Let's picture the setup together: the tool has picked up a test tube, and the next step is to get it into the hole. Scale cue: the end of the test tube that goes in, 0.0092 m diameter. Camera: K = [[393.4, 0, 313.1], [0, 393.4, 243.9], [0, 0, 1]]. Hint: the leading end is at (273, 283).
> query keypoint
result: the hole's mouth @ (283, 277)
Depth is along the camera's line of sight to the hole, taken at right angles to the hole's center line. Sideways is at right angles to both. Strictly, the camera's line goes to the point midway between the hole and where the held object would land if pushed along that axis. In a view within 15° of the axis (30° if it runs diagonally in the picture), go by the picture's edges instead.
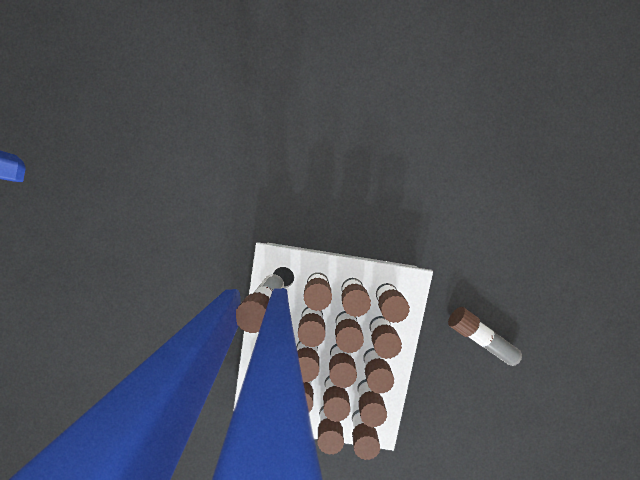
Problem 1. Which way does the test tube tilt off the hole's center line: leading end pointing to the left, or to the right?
Right
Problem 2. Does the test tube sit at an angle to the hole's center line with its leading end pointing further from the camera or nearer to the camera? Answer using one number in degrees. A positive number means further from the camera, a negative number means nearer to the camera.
-3.1
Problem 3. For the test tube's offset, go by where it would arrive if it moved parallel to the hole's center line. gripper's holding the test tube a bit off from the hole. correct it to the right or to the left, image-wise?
to the right
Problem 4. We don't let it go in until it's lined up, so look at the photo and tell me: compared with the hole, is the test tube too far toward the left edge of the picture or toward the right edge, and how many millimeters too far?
Toward the left edge, 2.9 mm
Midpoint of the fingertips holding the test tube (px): (256, 304)
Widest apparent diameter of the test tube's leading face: 19 px
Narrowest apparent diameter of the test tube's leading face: 18 px
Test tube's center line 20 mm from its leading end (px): (263, 299)
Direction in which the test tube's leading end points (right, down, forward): [0.10, -0.20, 0.97]
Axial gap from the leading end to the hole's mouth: 10.7 mm
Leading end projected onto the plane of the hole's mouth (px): (276, 277)
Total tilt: 5.3°
